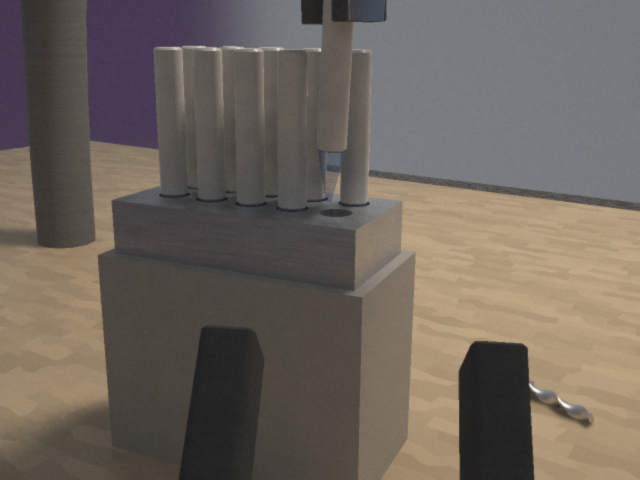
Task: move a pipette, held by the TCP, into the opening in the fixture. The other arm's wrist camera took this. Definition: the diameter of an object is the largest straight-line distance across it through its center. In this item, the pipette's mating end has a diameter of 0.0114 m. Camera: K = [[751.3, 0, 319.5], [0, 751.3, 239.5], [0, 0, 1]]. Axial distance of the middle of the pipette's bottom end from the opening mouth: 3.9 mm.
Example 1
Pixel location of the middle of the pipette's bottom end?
[328, 201]
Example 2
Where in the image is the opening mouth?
[335, 212]
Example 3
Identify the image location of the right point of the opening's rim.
[352, 213]
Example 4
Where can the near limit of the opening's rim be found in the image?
[335, 217]
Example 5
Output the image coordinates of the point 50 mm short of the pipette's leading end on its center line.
[335, 81]
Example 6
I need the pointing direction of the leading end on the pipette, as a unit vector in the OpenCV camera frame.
[-0.05, 0.94, 0.35]
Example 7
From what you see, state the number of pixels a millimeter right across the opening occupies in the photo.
2.4
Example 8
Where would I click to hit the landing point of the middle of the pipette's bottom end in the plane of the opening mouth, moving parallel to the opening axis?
[328, 210]
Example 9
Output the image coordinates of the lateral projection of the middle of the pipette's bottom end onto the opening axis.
[335, 203]
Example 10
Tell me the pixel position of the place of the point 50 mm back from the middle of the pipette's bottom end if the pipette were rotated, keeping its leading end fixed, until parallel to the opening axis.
[330, 80]
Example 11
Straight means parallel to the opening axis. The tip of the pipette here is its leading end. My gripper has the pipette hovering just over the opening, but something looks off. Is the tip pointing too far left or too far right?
Too far left.
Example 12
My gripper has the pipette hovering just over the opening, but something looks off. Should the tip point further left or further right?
Further right.
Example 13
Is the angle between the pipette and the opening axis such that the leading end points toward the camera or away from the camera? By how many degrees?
Away, 4°
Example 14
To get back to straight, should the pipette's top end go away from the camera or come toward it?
Away
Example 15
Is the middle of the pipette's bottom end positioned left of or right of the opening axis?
Left
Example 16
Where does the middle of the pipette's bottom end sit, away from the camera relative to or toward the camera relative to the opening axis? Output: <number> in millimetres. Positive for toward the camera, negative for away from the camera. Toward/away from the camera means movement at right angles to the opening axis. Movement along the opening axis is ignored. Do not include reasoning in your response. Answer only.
-4.8
